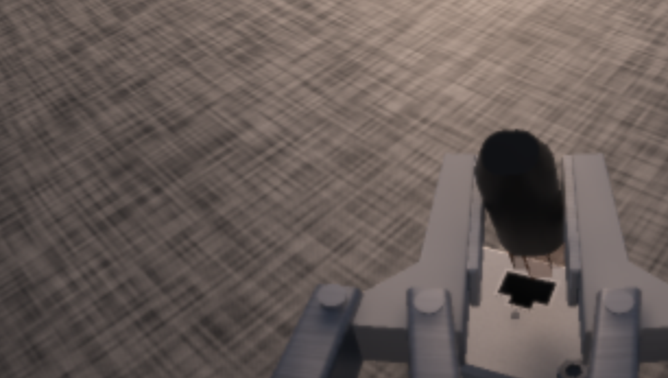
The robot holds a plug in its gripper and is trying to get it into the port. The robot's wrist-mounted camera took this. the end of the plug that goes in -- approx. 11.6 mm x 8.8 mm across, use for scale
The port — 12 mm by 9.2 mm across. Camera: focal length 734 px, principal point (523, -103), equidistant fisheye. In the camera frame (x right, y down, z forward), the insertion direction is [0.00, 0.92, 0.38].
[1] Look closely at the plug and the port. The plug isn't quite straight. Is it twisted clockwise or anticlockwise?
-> anticlockwise

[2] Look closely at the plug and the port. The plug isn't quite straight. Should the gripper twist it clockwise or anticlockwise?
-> clockwise

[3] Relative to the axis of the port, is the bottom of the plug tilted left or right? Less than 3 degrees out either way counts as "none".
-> Right

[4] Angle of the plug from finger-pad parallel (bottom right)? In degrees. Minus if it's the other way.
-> 7

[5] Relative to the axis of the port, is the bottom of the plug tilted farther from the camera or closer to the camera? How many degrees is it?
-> Farther, 18 degrees

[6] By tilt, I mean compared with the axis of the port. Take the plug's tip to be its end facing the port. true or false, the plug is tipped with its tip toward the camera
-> false

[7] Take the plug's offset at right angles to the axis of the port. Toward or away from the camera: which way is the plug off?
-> Away from the camera
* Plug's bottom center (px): (540, 255)
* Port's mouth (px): (527, 288)
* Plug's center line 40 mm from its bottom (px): (516, 174)
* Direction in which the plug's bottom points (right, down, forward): [0.13, 0.76, 0.64]
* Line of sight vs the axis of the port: 37 degrees
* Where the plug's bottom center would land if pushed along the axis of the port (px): (540, 282)
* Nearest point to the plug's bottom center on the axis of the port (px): (527, 261)
